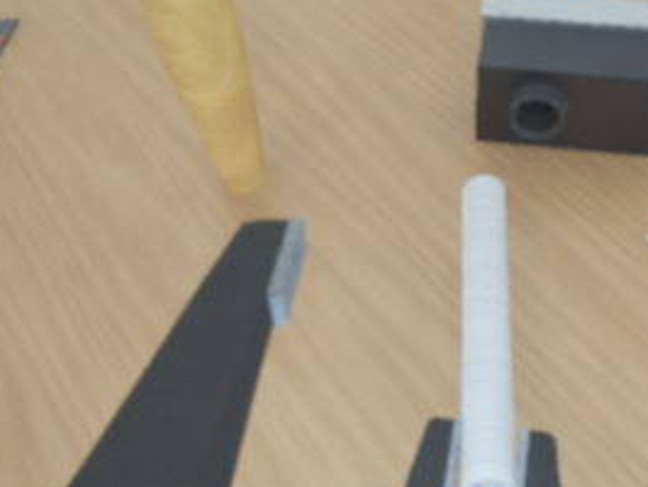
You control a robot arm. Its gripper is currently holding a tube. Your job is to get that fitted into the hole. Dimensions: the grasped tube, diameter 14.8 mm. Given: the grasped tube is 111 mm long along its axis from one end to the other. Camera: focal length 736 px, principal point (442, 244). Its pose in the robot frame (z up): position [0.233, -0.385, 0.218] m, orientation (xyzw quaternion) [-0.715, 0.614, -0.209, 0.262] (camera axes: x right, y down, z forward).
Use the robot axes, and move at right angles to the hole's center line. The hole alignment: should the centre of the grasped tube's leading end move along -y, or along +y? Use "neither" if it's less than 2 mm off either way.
-y

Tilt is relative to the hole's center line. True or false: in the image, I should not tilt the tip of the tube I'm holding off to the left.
True

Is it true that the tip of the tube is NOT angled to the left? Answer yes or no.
no

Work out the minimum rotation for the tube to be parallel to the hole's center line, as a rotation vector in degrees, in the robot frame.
[0, 0, -8]

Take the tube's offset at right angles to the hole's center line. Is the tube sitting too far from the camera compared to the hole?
Yes

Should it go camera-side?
Yes.

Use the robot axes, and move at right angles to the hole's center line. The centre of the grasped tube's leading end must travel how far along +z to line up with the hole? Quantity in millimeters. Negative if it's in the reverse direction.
2

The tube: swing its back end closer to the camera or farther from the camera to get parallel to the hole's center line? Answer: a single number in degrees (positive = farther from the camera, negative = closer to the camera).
1

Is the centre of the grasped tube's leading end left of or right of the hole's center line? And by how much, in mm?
left, 16 mm
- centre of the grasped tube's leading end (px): (483, 190)
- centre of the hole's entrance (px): (536, 119)
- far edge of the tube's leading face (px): (482, 203)
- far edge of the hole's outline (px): (533, 135)
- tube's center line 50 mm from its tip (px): (485, 302)
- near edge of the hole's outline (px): (539, 102)
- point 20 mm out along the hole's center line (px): (531, 154)
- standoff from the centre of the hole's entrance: 38 mm
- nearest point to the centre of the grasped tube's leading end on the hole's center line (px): (527, 189)
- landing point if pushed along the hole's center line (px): (495, 120)
